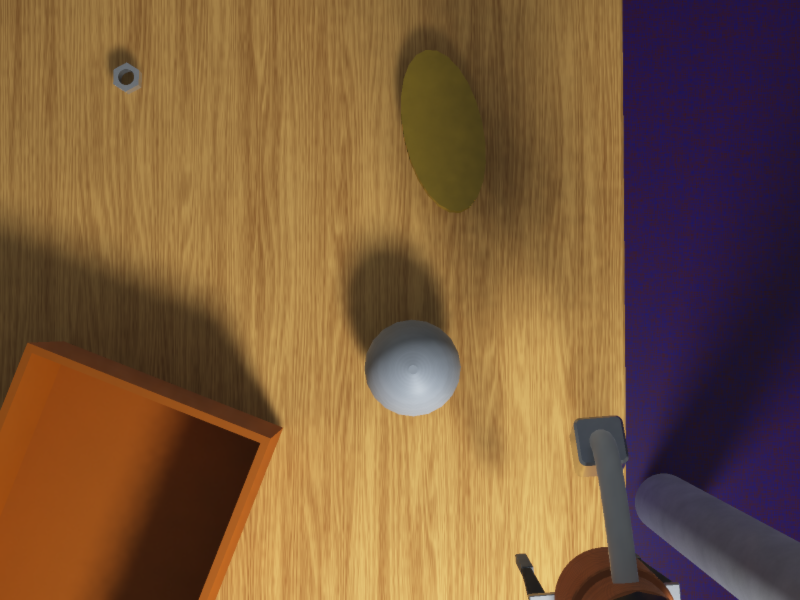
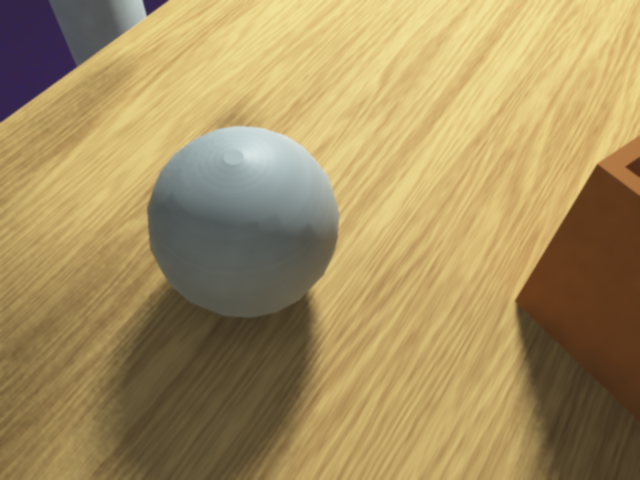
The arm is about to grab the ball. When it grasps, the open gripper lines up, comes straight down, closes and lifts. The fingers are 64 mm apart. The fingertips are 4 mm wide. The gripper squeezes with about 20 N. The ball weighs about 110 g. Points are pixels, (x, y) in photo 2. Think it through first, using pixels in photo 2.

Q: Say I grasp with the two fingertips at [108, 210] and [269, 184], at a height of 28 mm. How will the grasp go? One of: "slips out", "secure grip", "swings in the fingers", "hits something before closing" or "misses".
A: Way in: a finger hits the ball at [265, 130].
Answer: hits something before closing
